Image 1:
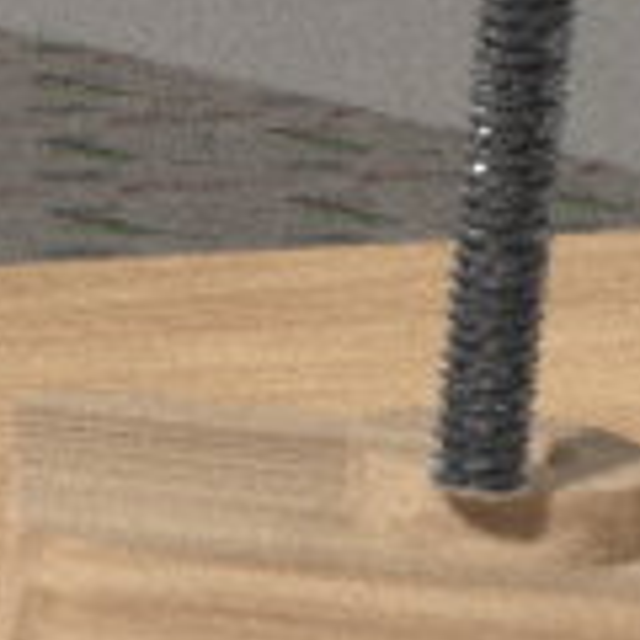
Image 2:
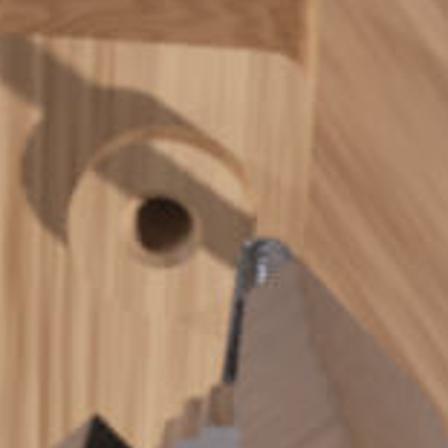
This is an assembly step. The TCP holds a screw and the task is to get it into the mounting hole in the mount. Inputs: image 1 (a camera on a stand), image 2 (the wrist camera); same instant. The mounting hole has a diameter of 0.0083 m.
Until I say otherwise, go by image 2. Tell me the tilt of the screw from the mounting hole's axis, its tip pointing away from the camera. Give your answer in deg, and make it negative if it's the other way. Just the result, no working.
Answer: 0
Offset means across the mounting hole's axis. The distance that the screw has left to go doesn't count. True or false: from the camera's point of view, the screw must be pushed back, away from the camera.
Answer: False
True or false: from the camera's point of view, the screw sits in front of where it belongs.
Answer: False
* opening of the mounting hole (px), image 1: (507,447)
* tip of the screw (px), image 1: (477,487)
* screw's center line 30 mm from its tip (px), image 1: (515,118)
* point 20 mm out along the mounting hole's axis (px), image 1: (532,206)
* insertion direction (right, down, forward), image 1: [-0.07, 0.99, 0.13]
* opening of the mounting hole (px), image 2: (160,230)
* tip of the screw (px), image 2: (266,262)
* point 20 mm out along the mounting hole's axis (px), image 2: (142,296)
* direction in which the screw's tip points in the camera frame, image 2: [0.03, -0.25, 0.97]
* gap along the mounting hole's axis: 0.2 mm
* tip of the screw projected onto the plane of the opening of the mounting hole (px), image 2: (266,261)
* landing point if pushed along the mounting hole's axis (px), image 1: (477,489)
